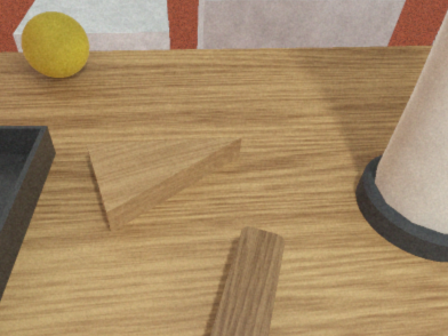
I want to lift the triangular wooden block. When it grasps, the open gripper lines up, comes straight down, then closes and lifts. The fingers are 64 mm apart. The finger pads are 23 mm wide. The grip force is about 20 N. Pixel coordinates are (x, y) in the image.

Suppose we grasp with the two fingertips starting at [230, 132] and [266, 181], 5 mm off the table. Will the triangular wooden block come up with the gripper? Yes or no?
Yes
